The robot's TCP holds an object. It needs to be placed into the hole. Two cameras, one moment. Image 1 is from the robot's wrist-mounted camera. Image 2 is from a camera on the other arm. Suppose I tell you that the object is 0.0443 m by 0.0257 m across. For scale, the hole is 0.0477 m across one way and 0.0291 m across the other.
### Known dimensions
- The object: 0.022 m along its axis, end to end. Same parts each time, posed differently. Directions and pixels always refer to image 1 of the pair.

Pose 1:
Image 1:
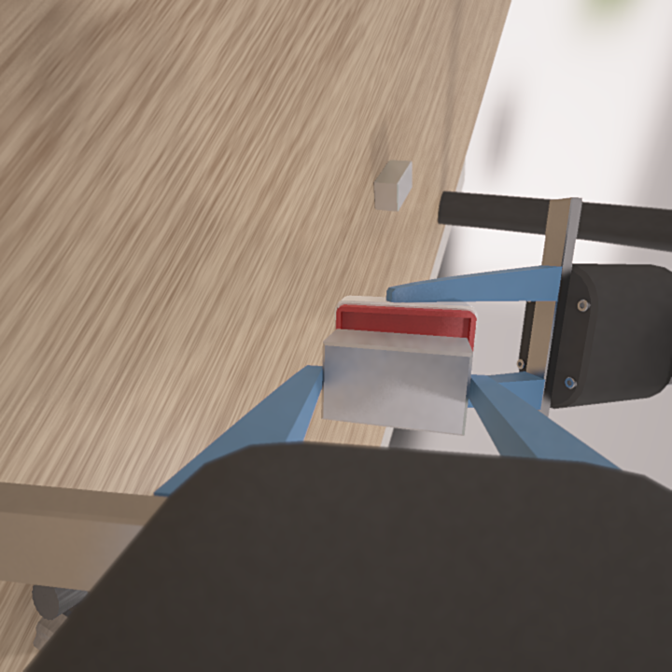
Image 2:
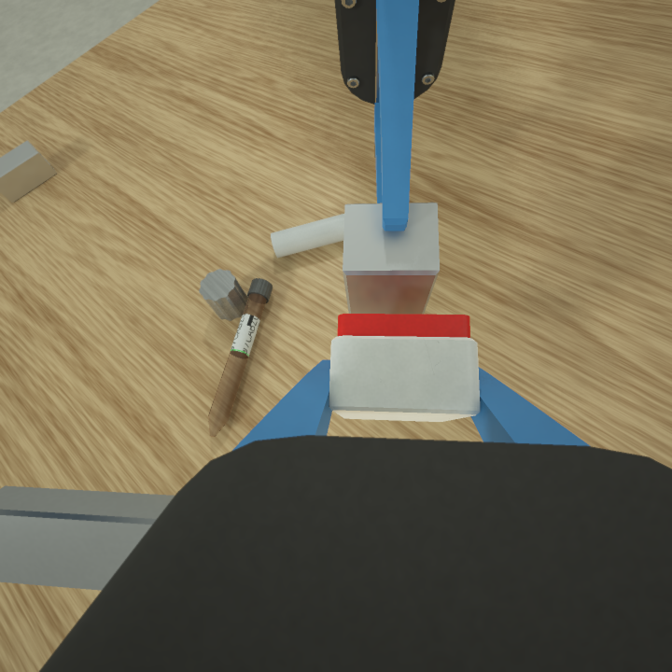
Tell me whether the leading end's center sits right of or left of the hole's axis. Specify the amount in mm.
left, 1.5 mm
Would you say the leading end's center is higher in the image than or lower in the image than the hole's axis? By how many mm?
lower, 3.0 mm
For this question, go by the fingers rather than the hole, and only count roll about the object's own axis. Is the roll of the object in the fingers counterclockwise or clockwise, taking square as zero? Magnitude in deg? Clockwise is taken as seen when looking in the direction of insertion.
0°
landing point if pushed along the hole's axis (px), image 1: x=397, y=359
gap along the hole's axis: 11.4 mm

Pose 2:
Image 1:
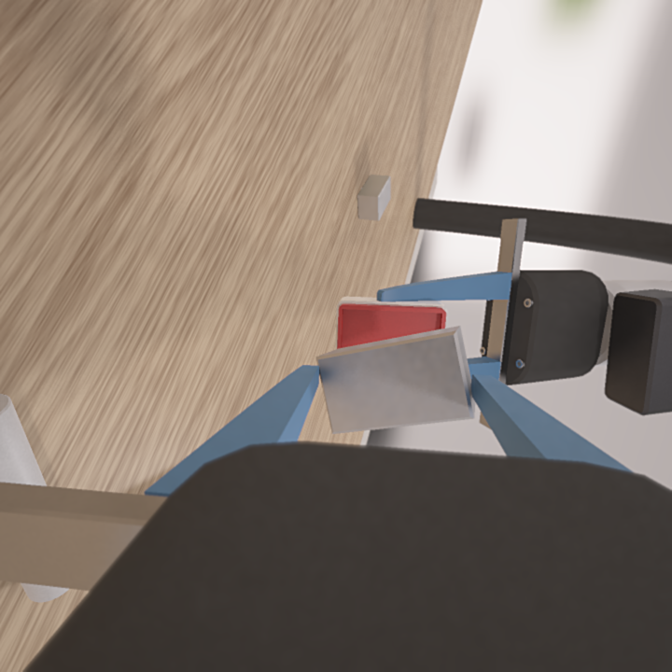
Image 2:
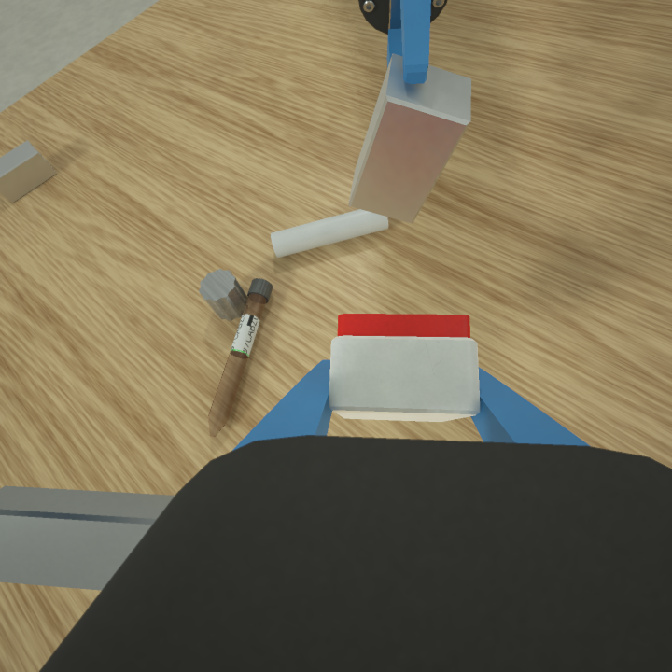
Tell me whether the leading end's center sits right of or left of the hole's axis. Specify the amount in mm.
right, 2.7 mm
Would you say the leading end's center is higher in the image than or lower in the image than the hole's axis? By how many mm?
higher, 1.0 mm
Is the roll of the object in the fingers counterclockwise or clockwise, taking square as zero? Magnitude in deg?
counterclockwise, 15°
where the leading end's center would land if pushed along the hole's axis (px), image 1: x=395, y=338
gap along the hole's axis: 56.2 mm

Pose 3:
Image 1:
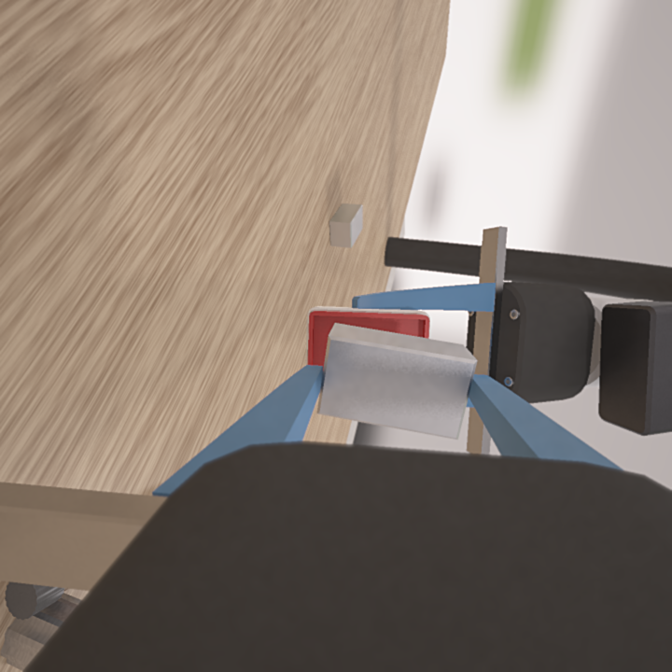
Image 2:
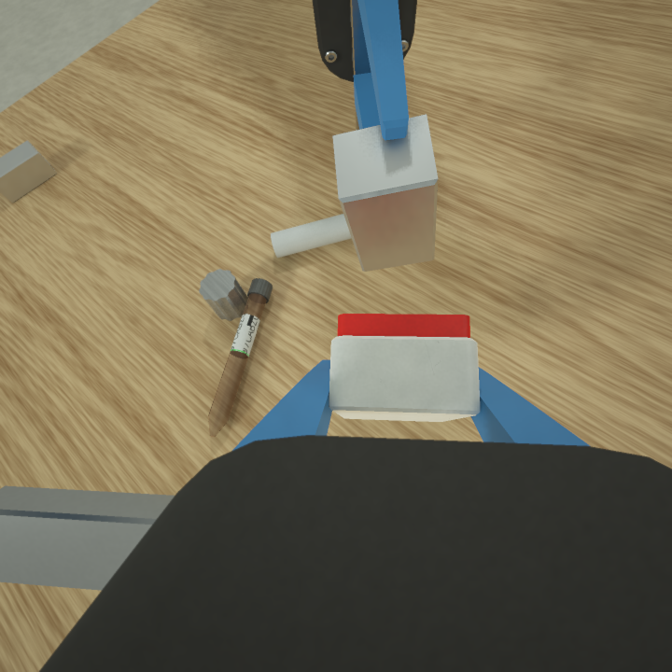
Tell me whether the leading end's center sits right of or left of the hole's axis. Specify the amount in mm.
right, 7.0 mm
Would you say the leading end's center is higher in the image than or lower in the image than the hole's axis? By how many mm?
lower, 1.7 mm
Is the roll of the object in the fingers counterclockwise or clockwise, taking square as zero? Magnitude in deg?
clockwise, 7°
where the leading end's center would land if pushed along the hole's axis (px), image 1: x=383, y=355
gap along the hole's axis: 30.7 mm

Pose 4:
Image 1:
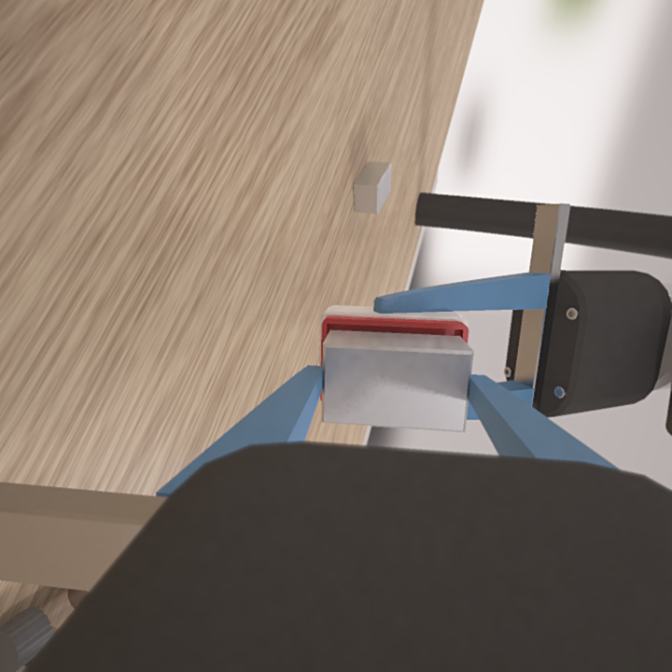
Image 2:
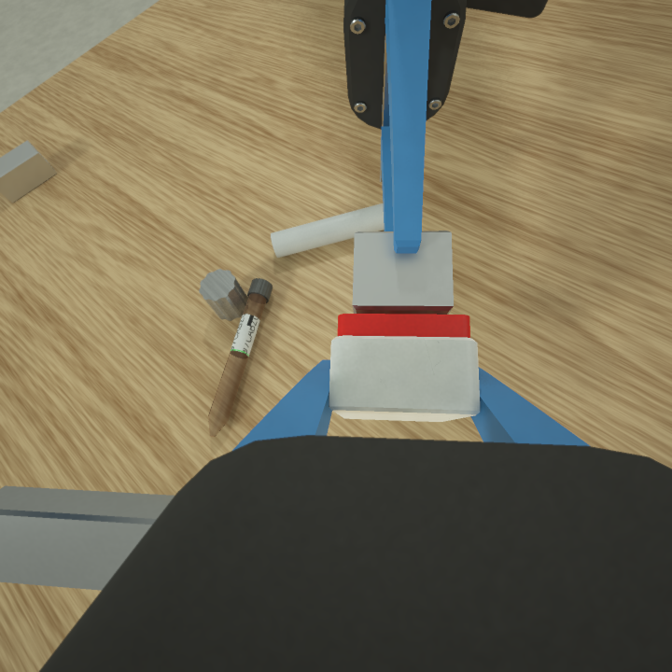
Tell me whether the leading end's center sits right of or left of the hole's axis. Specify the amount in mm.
0.0 mm
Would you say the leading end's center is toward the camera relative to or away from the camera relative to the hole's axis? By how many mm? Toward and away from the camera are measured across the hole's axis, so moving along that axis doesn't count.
0.0 mm
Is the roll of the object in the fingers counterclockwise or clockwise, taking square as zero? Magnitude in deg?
0°
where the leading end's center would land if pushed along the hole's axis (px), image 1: x=391, y=366
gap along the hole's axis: 2.3 mm
